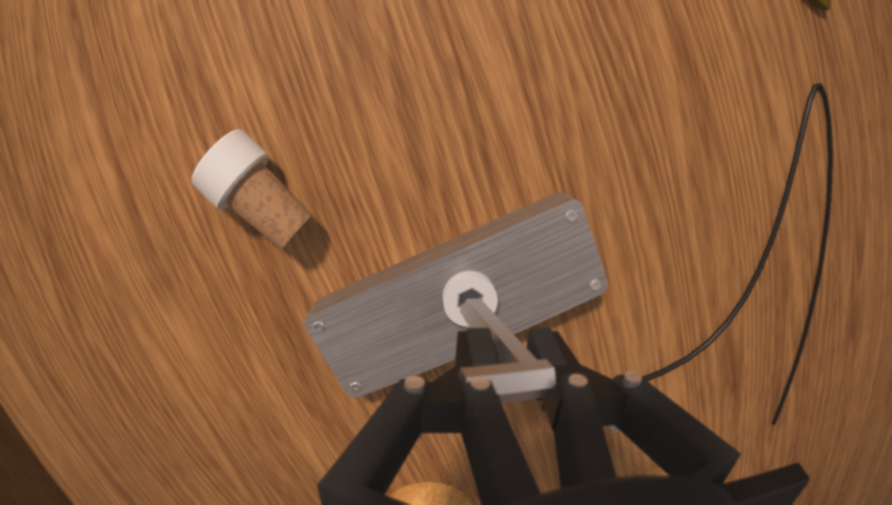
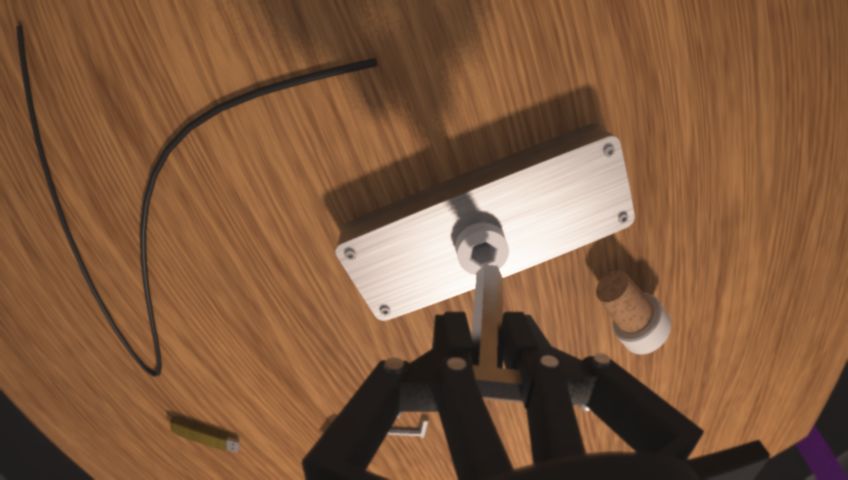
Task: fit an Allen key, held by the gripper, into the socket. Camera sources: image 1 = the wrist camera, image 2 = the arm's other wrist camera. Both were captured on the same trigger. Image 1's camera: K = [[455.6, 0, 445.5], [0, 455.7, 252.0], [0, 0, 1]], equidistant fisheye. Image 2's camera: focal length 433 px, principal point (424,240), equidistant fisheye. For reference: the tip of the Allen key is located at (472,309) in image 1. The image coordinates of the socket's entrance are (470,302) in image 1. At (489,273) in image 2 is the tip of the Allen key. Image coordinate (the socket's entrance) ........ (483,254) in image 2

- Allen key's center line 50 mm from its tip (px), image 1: (529,378)
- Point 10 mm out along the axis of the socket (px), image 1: (473,313)
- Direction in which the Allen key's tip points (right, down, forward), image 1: [-0.24, -0.24, 0.94]
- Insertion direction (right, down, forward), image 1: [-0.06, -0.29, 0.96]
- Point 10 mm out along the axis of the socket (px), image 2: (487,268)
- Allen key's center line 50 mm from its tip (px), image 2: (485,380)
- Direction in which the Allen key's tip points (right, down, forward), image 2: [0.14, -0.53, 0.84]
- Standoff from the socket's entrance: 11 mm
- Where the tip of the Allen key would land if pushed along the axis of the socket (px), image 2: (484,257)
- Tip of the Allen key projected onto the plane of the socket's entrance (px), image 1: (469,297)
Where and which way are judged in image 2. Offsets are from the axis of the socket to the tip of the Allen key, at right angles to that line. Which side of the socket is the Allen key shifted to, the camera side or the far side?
The far side, 2 mm.
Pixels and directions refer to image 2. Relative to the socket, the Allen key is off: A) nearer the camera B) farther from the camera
B
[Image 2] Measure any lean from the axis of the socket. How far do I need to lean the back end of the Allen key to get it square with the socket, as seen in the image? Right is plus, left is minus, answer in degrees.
11°
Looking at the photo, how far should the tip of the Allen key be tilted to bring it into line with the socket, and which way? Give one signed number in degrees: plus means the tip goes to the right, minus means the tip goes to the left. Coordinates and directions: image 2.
-11°
